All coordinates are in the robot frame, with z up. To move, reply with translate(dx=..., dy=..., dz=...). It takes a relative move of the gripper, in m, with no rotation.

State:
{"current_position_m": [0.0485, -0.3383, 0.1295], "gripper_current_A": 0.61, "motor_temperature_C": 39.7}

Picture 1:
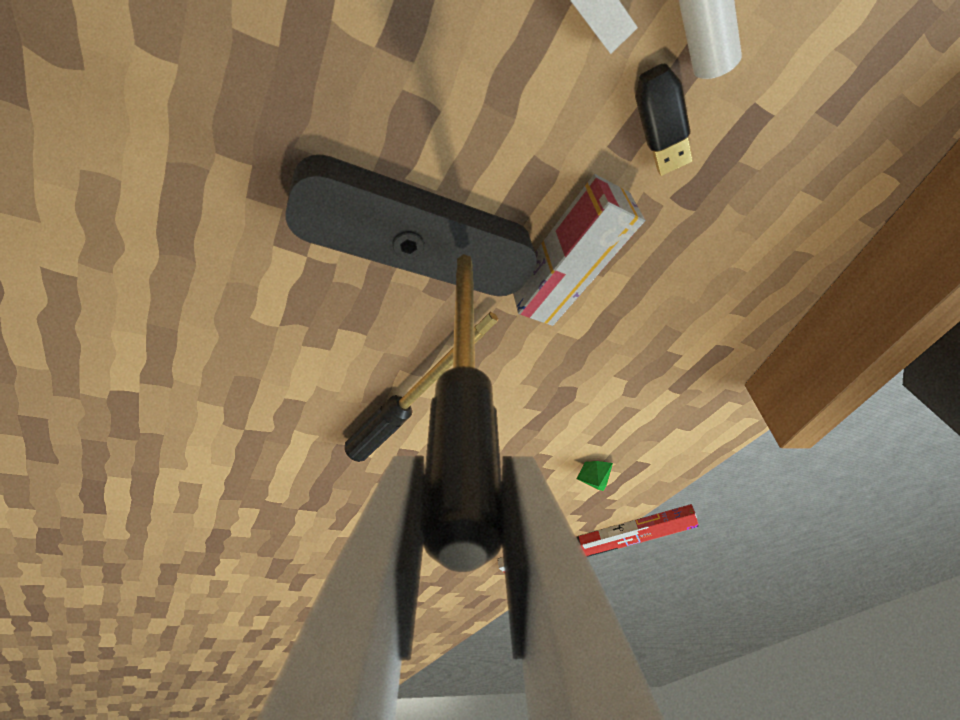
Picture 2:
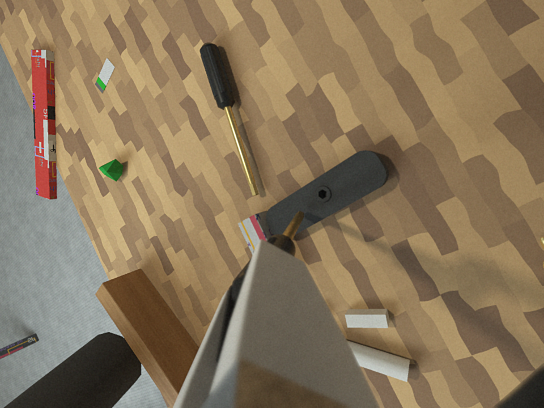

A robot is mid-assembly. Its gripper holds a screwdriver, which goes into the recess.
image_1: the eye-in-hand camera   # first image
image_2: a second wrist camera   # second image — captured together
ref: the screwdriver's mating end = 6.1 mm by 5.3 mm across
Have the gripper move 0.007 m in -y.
translate(dx=0.0000, dy=-0.0070, dz=0.0000)
